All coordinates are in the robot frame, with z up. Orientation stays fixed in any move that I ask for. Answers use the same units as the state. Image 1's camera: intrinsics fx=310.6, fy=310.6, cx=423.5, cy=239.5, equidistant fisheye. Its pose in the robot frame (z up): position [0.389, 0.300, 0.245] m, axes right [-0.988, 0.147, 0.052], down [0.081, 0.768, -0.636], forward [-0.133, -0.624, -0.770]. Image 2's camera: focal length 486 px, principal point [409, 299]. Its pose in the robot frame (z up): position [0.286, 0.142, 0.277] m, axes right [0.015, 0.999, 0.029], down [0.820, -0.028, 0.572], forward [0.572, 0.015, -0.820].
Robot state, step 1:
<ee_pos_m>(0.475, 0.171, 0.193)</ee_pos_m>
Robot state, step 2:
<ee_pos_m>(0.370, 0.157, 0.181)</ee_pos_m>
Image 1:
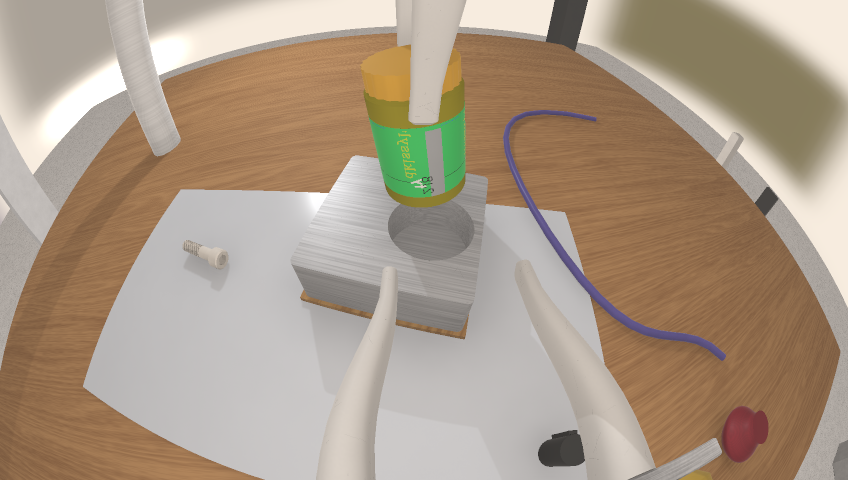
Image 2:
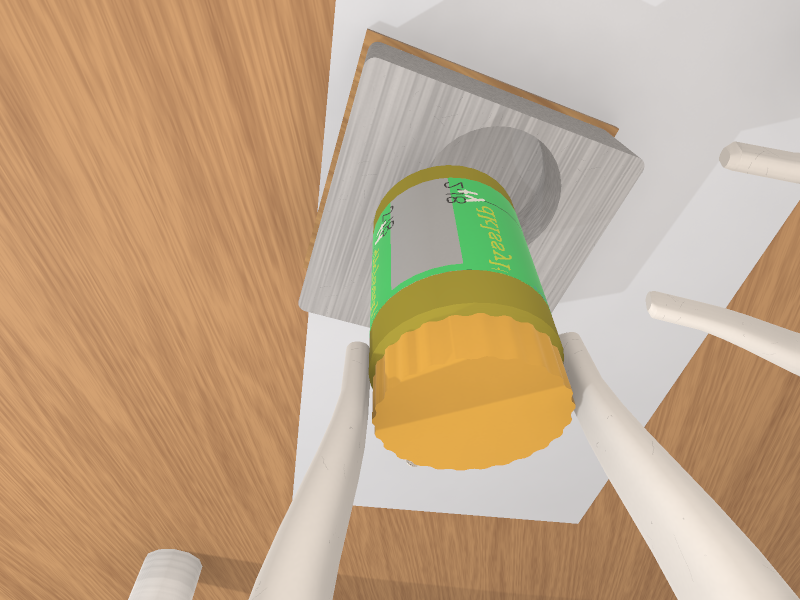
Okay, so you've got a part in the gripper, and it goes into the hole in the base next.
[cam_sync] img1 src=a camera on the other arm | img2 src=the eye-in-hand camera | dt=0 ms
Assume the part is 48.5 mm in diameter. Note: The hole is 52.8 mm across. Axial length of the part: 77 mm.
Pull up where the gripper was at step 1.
(0.475, 0.171, 0.193)
